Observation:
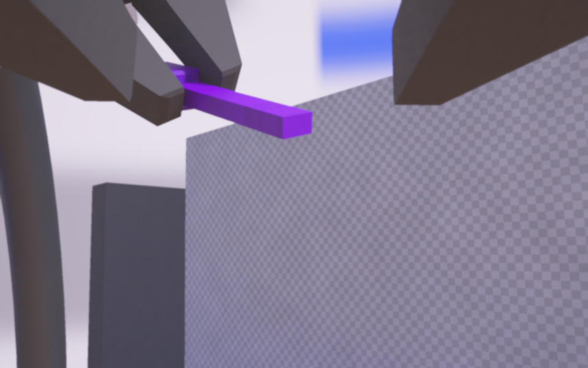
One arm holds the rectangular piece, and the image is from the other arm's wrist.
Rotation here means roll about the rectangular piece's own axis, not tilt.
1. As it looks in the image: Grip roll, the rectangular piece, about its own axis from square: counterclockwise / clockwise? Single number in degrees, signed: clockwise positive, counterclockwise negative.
13
